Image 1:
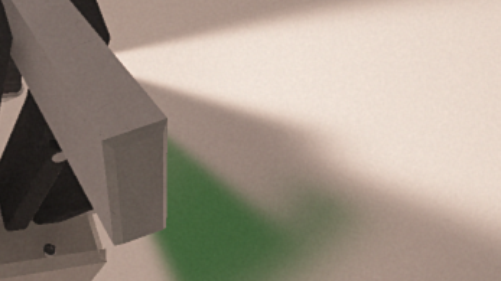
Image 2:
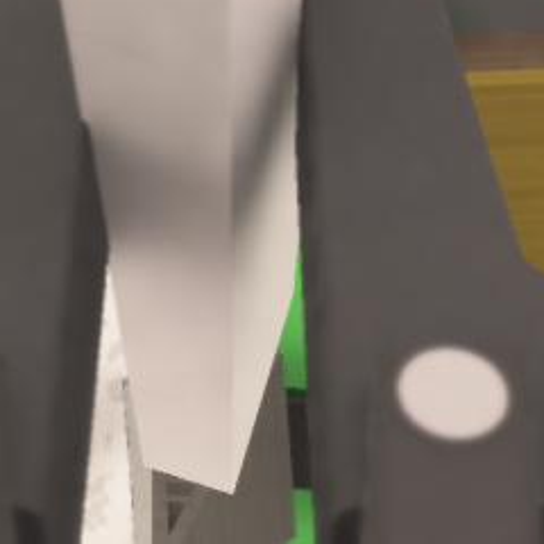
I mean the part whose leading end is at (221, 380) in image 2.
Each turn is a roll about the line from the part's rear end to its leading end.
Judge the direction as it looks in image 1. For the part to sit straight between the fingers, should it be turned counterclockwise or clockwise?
Clockwise
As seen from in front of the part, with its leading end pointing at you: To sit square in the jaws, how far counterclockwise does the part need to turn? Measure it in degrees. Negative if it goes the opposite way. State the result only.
-17
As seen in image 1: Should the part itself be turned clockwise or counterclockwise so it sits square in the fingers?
Clockwise
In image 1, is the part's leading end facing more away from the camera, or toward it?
Toward
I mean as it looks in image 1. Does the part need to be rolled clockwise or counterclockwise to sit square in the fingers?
Clockwise
